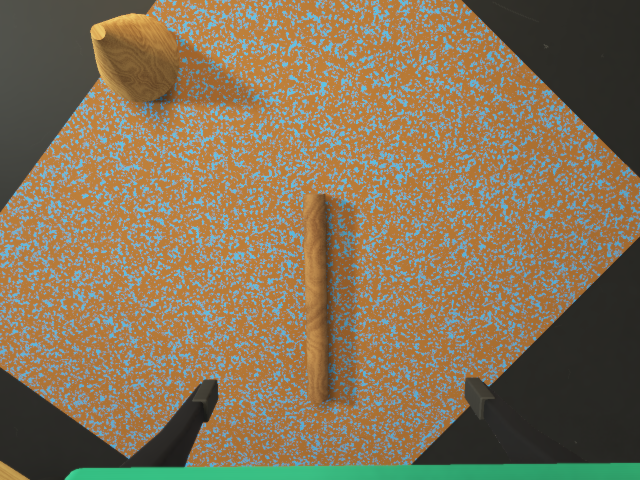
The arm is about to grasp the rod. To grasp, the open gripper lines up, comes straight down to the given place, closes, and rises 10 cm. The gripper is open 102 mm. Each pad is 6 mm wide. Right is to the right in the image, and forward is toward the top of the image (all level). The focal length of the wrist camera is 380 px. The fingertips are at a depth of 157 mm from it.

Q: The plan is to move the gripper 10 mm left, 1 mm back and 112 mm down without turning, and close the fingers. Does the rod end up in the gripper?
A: No
